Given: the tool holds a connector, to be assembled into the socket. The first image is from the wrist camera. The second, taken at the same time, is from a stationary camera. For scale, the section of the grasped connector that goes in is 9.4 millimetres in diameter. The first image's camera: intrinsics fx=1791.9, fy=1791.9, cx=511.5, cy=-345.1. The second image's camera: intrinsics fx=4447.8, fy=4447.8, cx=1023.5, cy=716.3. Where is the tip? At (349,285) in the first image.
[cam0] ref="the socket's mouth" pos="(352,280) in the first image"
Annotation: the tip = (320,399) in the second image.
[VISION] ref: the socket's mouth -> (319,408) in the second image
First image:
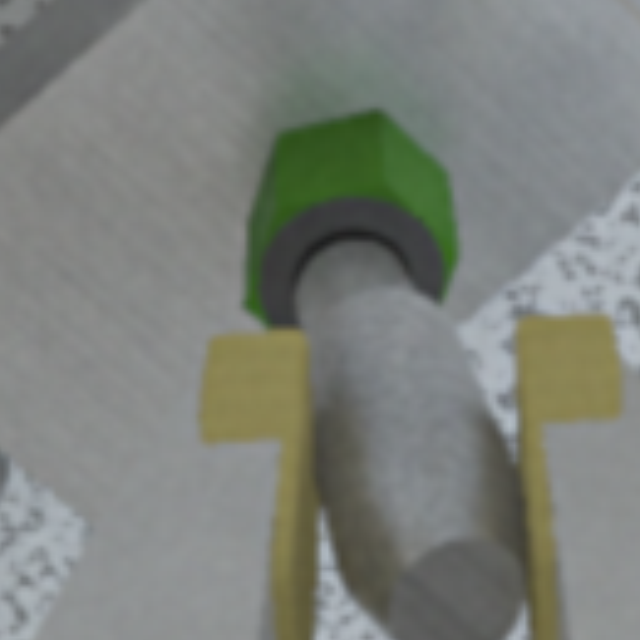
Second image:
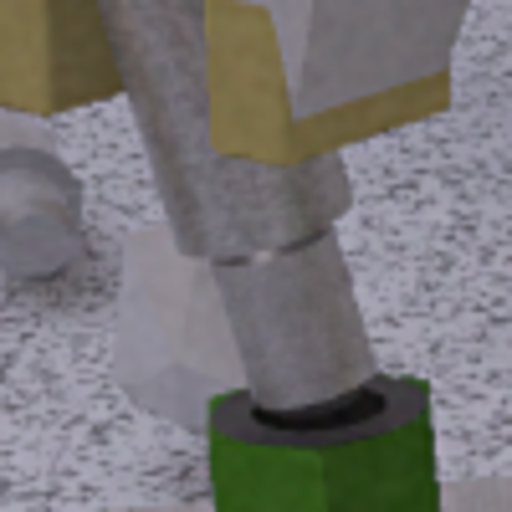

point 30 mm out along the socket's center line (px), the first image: (362,538)
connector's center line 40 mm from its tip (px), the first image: (451,583)
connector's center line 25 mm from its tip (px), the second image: (220,80)
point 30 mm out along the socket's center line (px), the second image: (277,11)
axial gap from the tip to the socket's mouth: 0.8 mm
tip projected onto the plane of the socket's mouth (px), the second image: (321,409)
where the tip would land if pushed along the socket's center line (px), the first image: (349,280)
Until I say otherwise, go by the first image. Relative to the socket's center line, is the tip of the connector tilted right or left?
left
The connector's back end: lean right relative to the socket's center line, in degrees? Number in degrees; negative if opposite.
8
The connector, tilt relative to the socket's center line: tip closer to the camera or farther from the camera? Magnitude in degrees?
farther, 7°
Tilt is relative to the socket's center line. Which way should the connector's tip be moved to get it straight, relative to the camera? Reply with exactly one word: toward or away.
toward
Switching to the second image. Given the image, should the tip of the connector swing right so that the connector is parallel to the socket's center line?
no
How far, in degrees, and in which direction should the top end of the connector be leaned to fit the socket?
11° to the right
